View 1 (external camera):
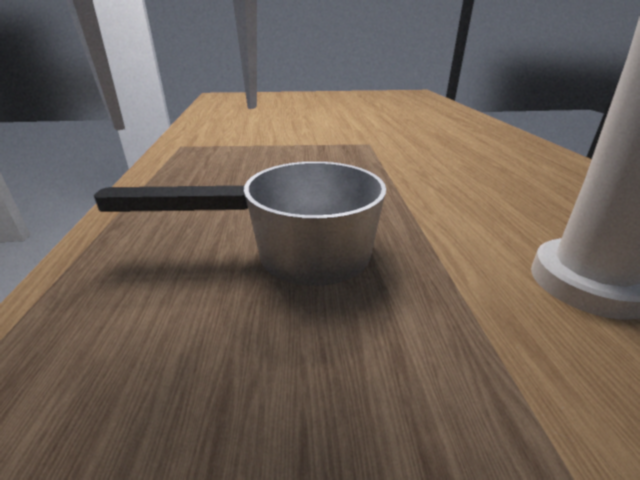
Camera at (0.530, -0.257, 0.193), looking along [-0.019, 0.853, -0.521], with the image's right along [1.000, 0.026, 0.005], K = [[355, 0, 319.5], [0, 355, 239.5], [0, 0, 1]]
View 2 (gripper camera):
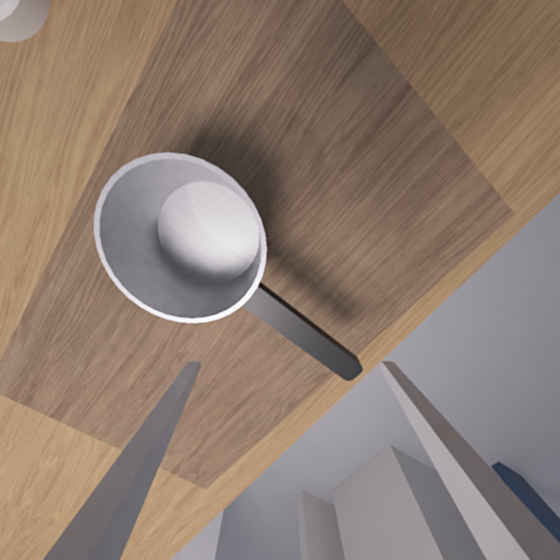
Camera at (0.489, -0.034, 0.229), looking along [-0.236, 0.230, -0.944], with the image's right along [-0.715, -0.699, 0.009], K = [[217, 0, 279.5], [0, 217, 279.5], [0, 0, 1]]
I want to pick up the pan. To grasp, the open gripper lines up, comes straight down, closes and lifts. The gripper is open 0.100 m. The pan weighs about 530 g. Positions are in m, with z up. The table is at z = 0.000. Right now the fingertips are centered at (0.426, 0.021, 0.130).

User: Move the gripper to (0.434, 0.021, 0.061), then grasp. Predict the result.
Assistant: It swings in the fingers, since they grip too far from its center of mass.
